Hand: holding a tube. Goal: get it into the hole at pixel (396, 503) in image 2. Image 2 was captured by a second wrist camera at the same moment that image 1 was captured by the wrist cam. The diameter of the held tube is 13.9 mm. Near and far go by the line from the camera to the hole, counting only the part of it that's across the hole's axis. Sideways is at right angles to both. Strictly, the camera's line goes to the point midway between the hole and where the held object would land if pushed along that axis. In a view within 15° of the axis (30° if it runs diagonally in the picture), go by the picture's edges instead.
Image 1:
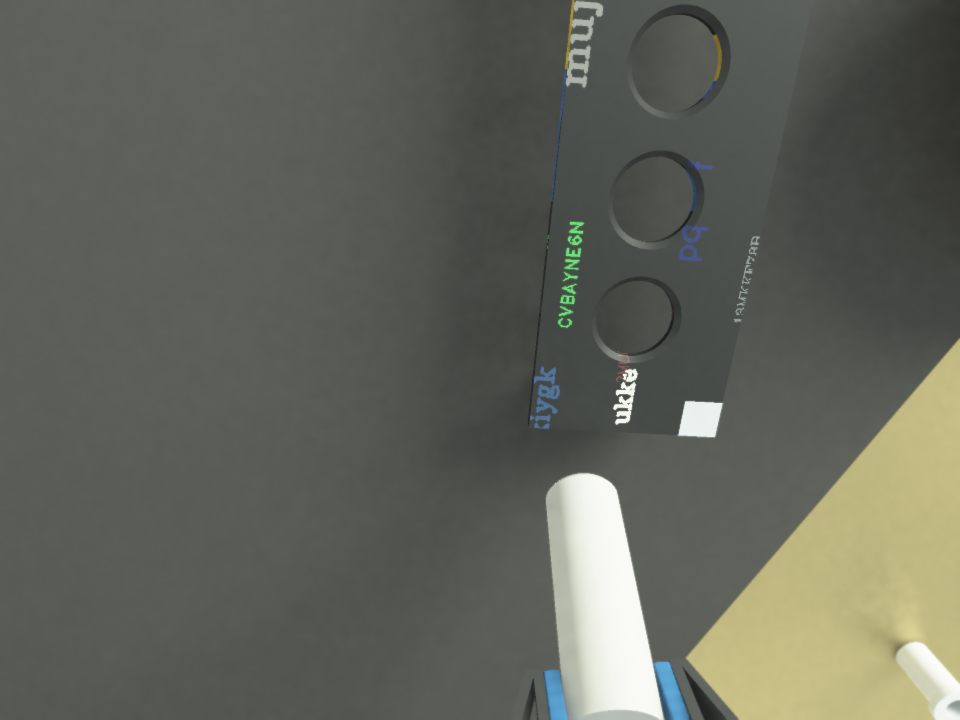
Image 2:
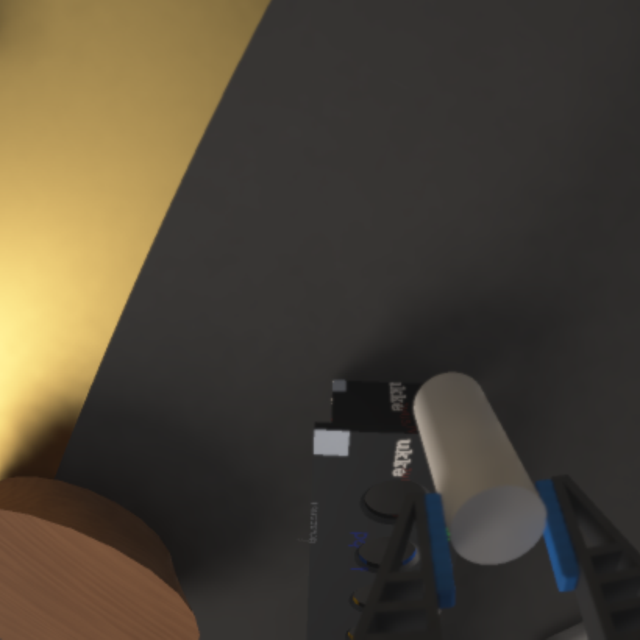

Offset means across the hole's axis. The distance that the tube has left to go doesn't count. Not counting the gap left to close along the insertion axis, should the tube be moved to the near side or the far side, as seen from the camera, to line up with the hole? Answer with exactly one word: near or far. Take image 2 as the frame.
far
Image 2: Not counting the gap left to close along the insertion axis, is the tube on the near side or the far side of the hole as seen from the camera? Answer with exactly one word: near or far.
near
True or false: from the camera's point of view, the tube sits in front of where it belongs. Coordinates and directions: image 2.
True
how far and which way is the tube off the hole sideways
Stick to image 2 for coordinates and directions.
13.3 mm right
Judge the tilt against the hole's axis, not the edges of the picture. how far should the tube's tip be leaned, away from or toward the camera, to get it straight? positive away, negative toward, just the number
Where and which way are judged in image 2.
-16°
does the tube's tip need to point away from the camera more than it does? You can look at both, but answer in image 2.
no
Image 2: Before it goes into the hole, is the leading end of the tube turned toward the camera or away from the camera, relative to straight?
away
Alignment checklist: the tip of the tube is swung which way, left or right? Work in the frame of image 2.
left
